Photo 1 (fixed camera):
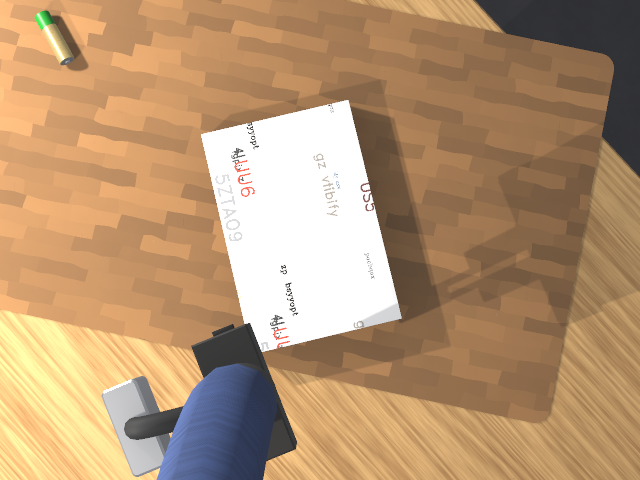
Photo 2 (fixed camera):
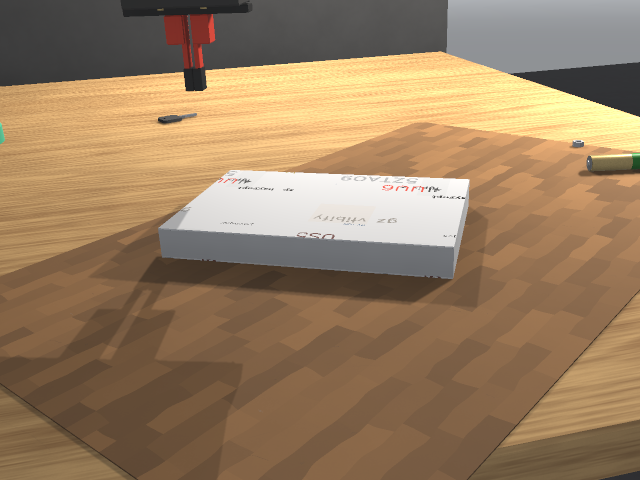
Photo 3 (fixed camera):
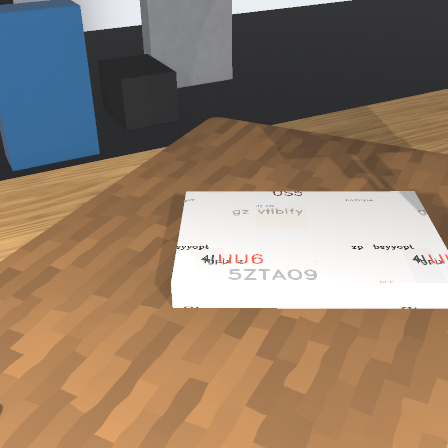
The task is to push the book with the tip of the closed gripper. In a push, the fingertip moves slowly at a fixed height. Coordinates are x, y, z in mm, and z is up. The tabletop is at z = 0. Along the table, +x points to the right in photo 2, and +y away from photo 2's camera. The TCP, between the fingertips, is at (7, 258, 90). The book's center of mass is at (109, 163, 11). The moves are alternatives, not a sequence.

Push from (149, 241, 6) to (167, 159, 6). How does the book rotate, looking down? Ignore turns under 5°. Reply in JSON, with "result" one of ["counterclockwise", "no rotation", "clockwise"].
{"result": "clockwise"}

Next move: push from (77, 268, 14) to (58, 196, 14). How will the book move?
It slides, and turns counterclockwise by about 20° (seen from above).

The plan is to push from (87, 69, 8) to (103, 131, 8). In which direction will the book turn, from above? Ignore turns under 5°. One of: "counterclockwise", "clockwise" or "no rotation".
no rotation

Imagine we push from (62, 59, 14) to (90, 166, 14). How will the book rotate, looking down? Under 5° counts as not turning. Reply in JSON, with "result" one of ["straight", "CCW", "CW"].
{"result": "CW"}

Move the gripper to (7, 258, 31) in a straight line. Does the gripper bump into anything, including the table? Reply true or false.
false

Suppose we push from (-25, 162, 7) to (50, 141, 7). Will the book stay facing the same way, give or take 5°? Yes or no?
No

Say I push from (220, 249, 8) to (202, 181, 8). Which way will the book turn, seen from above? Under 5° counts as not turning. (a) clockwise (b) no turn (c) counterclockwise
a

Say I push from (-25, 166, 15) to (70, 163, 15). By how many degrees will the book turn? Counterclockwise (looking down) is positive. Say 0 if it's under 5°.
0

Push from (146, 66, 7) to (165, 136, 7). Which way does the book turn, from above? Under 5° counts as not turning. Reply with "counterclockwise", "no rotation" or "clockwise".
counterclockwise

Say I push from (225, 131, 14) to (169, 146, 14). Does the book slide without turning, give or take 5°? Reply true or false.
true

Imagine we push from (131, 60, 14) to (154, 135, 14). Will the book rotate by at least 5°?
Yes.

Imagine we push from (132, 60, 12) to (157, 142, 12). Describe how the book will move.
It slides, and turns counterclockwise by about 25° (seen from above).

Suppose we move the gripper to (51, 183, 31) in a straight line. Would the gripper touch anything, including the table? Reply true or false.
false
